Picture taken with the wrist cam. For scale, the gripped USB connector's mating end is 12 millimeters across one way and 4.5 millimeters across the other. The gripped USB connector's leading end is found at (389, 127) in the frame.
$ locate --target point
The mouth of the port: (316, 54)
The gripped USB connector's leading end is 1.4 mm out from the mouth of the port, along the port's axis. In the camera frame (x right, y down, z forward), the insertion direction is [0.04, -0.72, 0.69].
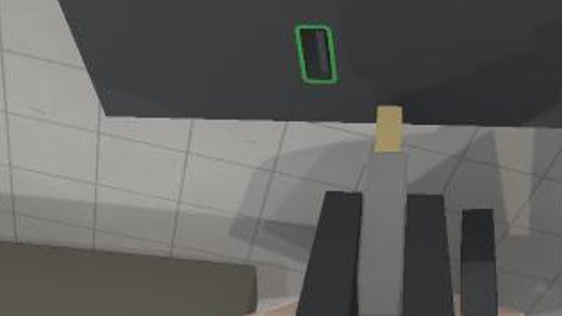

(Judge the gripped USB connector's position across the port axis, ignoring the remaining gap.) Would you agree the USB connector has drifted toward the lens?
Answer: No
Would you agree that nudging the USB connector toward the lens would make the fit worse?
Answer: No
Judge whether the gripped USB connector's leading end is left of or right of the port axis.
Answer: right
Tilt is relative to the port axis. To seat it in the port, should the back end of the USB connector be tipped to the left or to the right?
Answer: left
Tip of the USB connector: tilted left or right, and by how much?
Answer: Left by 2°
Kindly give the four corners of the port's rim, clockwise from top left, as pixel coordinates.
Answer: (298, 28), (326, 28), (333, 80), (306, 79)
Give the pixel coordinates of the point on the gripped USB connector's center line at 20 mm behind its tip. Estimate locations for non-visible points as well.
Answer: (385, 213)
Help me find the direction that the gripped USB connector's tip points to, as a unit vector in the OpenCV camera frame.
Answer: [0.01, -0.72, 0.69]
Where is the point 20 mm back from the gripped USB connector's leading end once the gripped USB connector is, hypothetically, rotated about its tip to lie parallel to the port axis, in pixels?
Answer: (381, 213)
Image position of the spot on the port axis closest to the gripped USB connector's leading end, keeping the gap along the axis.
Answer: (315, 60)
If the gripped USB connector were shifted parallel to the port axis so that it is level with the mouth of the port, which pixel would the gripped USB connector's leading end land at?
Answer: (390, 121)
